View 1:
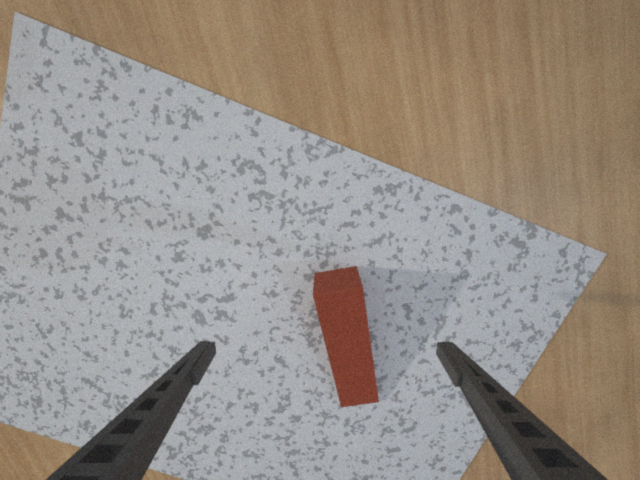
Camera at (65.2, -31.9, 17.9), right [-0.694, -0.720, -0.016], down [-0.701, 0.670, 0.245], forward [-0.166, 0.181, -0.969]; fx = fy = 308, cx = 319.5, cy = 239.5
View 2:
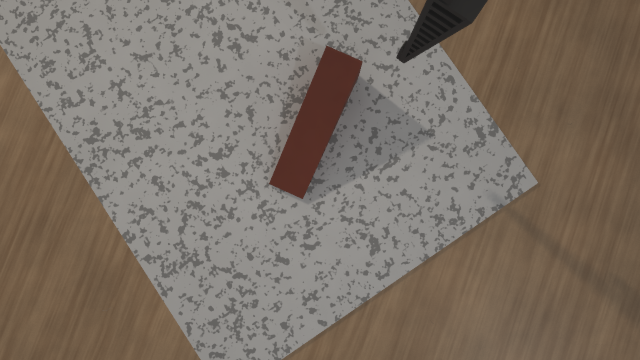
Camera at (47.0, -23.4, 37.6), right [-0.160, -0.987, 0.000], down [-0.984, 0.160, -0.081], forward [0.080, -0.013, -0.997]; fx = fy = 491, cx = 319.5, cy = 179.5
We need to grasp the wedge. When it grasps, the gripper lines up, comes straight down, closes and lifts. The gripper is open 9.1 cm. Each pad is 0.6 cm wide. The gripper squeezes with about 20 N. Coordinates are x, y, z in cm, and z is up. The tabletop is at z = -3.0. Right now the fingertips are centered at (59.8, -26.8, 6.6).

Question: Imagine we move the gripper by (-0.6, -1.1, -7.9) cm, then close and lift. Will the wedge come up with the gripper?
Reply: No

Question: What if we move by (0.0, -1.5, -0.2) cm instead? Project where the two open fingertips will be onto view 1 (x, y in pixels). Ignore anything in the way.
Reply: (242, 321) and (463, 322)

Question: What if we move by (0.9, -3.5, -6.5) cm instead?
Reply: (281, 238) and (434, 237)

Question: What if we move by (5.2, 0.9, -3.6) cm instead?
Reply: (152, 250) and (332, 250)

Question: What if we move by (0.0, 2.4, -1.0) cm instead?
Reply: (188, 366) and (386, 367)
